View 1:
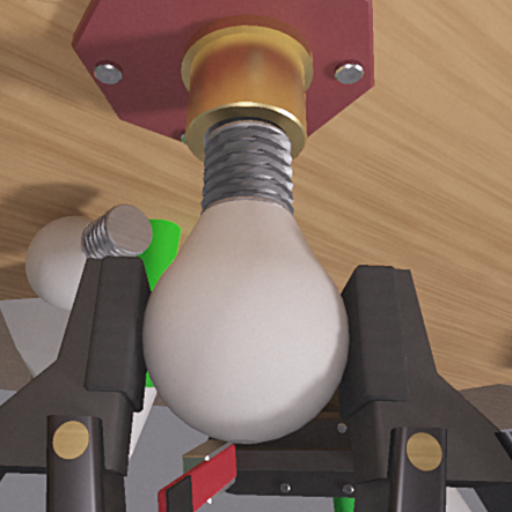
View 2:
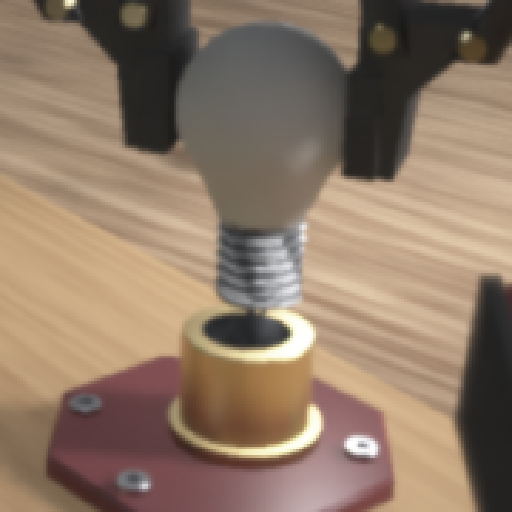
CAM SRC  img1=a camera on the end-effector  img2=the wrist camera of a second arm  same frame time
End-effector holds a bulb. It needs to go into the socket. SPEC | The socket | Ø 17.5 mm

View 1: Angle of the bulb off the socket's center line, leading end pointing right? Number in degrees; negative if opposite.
0
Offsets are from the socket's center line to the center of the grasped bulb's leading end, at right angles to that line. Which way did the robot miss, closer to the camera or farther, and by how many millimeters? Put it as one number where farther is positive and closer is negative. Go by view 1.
-6 mm
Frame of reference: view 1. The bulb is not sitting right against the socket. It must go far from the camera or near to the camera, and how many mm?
Far from the camera, by 6 mm.
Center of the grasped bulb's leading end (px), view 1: (248, 144)
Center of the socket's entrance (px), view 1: (245, 142)
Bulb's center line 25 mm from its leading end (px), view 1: (246, 264)
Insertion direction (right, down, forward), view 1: [0.03, -0.88, 0.47]
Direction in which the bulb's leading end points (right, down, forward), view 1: [0.03, -0.88, 0.47]
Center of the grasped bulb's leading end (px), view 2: (258, 295)
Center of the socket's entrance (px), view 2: (247, 330)
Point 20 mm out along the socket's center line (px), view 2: (251, 231)
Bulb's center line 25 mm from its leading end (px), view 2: (263, 171)
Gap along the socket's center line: 5 mm
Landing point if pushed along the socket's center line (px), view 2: (257, 318)
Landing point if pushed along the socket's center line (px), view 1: (248, 124)
